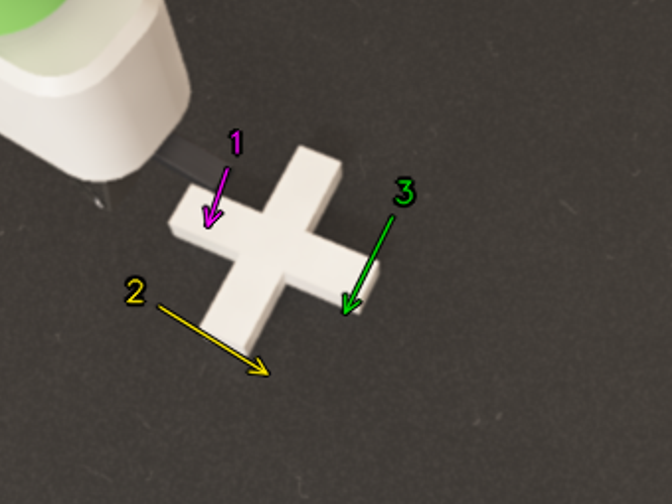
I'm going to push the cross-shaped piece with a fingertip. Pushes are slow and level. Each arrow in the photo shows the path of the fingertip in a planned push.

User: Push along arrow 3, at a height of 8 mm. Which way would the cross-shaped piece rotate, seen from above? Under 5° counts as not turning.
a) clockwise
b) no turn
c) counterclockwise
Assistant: a
